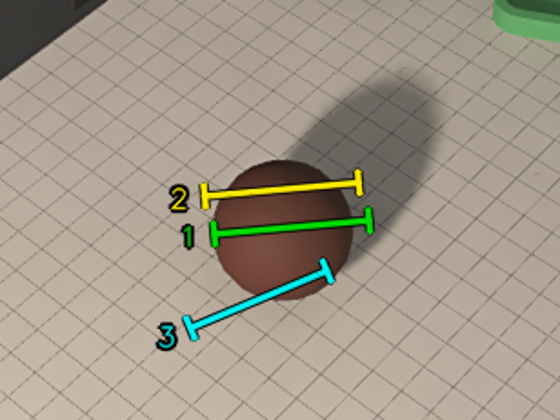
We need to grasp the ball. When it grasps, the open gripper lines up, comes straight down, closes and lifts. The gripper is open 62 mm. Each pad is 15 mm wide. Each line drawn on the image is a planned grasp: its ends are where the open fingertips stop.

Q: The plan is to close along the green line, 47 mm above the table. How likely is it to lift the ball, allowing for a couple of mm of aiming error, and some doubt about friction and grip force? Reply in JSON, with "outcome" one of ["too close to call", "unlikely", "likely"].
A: {"outcome": "unlikely"}
